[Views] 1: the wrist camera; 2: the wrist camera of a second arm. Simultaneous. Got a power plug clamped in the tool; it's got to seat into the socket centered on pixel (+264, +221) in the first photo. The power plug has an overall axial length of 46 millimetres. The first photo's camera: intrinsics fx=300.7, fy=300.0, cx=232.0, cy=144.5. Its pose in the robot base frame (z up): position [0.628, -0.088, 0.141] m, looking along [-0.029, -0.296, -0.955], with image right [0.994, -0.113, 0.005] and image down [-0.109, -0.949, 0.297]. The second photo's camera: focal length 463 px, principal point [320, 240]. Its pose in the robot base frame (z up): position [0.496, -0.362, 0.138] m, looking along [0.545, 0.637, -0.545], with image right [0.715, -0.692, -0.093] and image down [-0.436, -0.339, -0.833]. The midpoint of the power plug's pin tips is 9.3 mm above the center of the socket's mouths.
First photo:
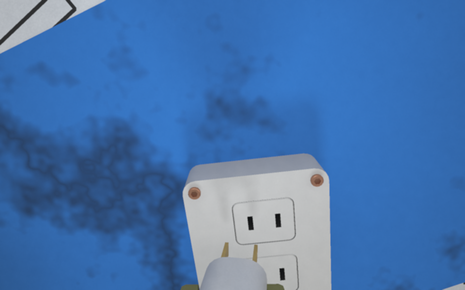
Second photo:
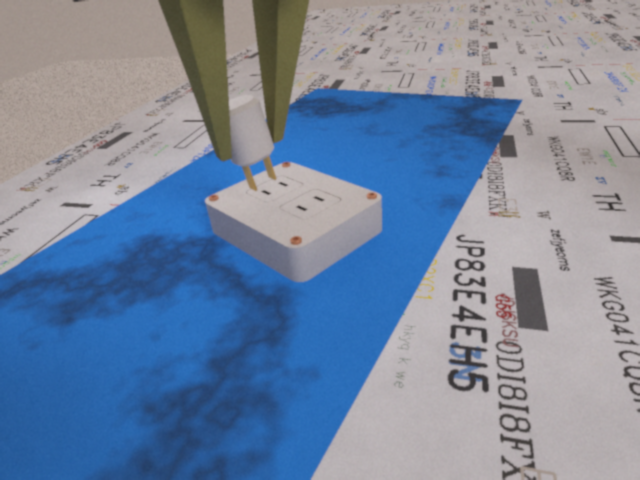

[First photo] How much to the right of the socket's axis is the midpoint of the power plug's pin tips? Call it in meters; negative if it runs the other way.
-0.012
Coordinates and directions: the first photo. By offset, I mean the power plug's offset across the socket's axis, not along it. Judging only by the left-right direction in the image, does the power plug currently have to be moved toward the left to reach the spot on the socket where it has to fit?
No
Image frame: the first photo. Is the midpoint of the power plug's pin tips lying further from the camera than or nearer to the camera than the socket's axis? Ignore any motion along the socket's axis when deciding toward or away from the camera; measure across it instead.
further
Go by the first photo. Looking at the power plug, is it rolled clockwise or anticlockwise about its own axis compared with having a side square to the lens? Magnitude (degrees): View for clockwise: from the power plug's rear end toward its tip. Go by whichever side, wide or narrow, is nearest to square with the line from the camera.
anticlockwise, 9°
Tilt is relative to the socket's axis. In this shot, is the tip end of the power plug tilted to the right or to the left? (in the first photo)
It's tilted to the right.
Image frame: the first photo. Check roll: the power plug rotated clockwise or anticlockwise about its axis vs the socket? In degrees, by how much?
clockwise, 6°
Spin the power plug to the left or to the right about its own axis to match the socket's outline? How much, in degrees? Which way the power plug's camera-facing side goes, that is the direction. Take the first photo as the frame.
left, 6°
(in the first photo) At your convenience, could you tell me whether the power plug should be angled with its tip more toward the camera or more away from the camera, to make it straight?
Toward
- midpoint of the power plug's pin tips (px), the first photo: [241, 249]
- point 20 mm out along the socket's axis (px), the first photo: [269, 249]
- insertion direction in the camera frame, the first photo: [0.00, -0.30, 0.95]
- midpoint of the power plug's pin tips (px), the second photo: [263, 184]
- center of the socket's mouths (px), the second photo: [274, 188]
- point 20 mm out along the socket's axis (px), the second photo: [269, 155]
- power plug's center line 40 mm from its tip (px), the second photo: [239, 114]
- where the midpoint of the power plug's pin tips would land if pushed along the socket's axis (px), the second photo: [266, 199]
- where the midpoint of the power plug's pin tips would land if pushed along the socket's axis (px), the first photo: [240, 236]
